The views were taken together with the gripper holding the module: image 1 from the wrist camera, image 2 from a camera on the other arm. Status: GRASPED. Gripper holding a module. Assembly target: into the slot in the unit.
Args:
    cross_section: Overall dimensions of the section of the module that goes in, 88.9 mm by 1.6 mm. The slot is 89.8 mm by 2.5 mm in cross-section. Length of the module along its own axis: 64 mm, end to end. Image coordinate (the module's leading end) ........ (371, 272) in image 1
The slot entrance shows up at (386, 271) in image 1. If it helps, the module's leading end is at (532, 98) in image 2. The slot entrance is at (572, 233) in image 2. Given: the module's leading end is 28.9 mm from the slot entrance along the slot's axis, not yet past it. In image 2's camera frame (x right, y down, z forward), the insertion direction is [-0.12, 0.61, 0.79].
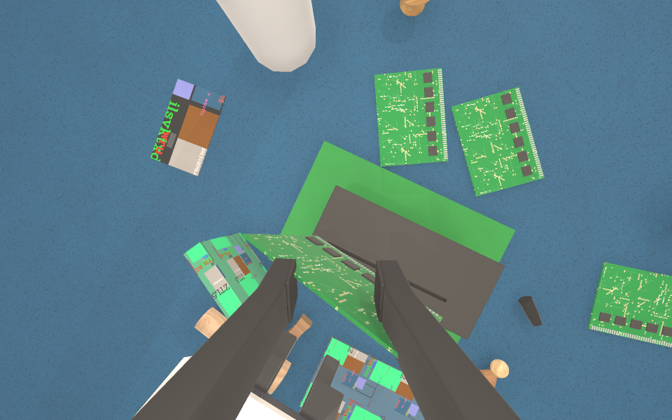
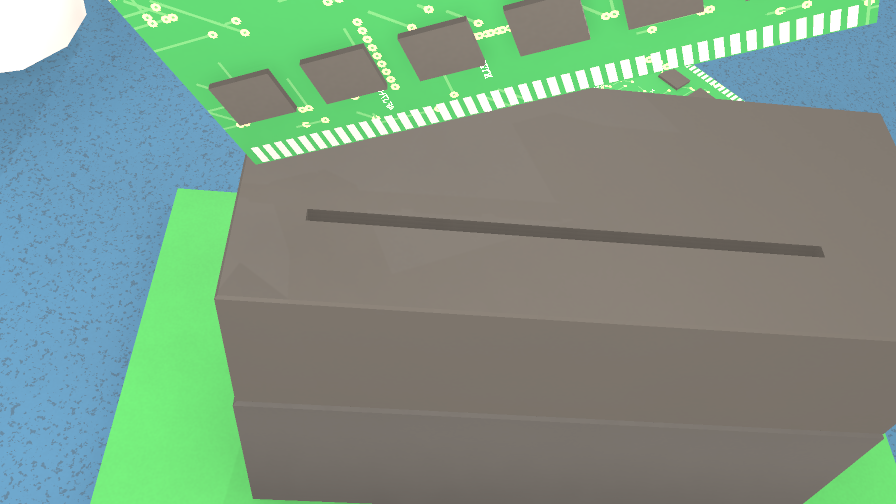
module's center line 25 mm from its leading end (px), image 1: (353, 277)
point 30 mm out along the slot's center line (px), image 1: (391, 283)
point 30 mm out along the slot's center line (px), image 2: (621, 101)
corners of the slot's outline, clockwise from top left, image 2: (315, 209), (813, 245), (817, 257), (313, 221)
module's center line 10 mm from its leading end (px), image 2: (513, 48)
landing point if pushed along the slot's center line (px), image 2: (499, 227)
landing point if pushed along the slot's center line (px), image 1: (369, 263)
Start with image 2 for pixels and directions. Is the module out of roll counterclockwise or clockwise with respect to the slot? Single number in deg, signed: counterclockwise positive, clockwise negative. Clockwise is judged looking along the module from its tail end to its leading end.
-1
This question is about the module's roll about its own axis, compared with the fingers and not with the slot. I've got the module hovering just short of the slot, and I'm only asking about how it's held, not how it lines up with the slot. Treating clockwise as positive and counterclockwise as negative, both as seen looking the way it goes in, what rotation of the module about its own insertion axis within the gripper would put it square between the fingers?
-28°
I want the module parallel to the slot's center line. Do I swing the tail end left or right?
right
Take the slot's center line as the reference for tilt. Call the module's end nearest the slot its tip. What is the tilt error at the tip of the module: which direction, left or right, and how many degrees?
Right, 23°
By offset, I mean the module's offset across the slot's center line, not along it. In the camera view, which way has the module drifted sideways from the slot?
To the left
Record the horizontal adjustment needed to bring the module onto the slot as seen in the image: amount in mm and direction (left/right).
12 mm right
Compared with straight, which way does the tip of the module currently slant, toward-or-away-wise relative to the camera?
Away from the camera
